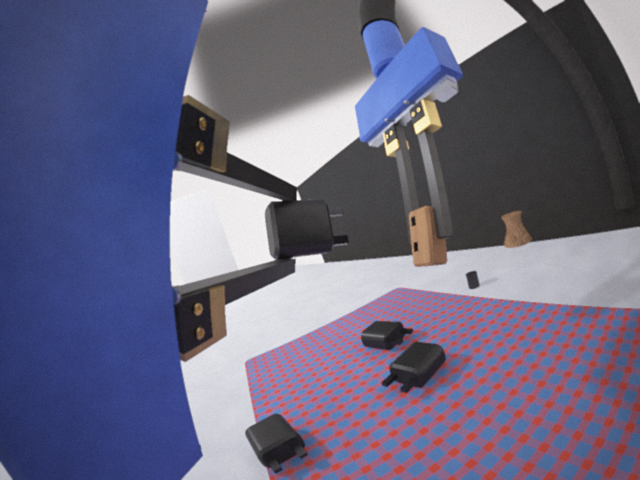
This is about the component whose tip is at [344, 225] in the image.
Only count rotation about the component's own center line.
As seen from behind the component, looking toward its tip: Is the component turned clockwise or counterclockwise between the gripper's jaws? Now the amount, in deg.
counterclockwise, 15°

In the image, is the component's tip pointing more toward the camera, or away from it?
away
